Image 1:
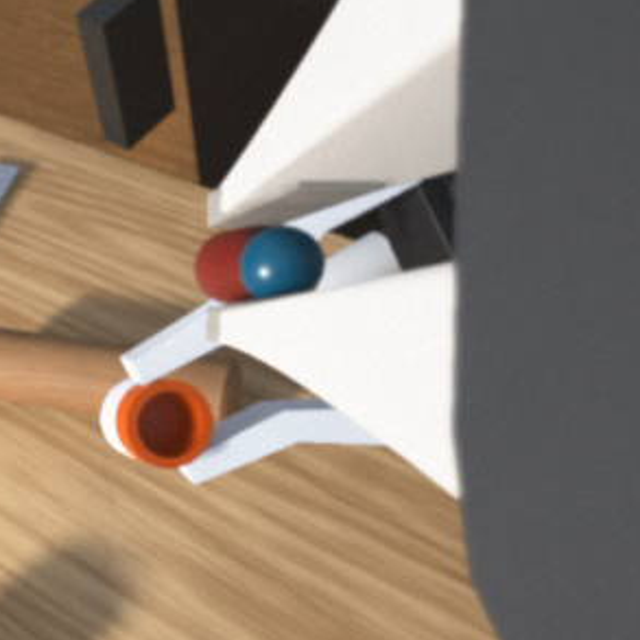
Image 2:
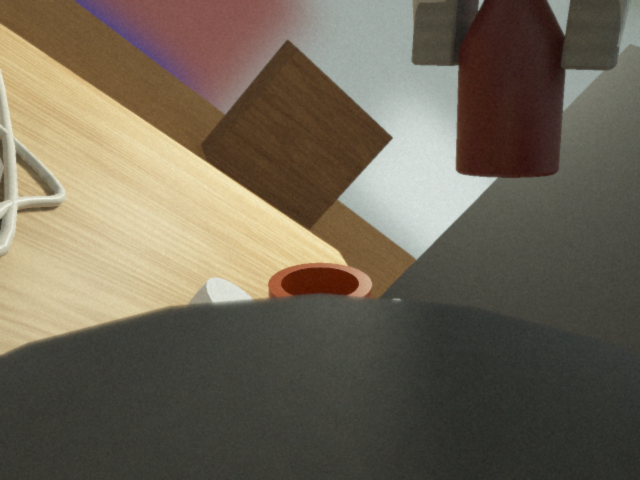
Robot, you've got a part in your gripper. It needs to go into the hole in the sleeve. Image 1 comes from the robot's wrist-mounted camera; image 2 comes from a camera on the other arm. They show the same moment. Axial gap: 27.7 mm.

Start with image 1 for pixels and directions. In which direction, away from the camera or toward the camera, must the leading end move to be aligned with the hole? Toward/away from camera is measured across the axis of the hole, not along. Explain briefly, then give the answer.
Image 1: leading end at x=231, y=267, hole at x=170, y=424
Image 2: leading end at x=505, y=172, hole at x=320, y=282
Let g be the gap along the axis, d the offset away from image 1's camera, and s the offset downward in image 1
s ≈ -34.6 mm
In image 1 it looks 3.6 mm out along the axis: 0.31 g + 0.92 d + 0.24 s = 3.6
In image 2 it looks 16.9 mm out along the axis: 0.91 g - 0.37 d + 0.2 s = 16.9
Solving: g = 27.6 mm, d = 3.6 mm
Final answer: Toward

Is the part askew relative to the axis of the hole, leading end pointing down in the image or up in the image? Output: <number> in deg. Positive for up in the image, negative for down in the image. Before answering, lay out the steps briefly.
Leading end at x=231, y=267
30 mm back along its center line: x=277, y=266
If it were straight, that would be at x=296, y=251
The difference has a component of 15.0 px down in the image
At about 5.85 px/mm, that's 15.0 / 5.85 = 2.6 mm
Its back end leans asin(2.6 / 30) = 5° that way, so its leading end points up in the image
Final answer: 5

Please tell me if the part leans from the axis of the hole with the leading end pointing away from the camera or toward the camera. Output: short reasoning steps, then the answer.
If it were straight, the part would be seen about 22° from end-on
It's seen about 15° from end-on
Its back end leans 22 - 15 = 7° toward the camera, so its leading end points away from the camera
Final answer: Away

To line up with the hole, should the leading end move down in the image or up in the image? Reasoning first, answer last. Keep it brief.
Leading end at x=231, y=267, hole at x=170, y=424
Gap along the axis ≈ 27.7 mm
Pushed straight in, it lands at x=187, y=278
Its miss has a component of 146.6 px up in the image
Scale that way ≈ 4.24 px/mm
Offset = 146.6 / 4.24 = 34.6 mm
Final answer: Down
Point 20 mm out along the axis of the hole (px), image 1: x=198, y=432
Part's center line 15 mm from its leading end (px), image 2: x=510, y=71
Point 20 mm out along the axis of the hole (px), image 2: x=320, y=187
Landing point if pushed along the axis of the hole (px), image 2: x=486, y=330
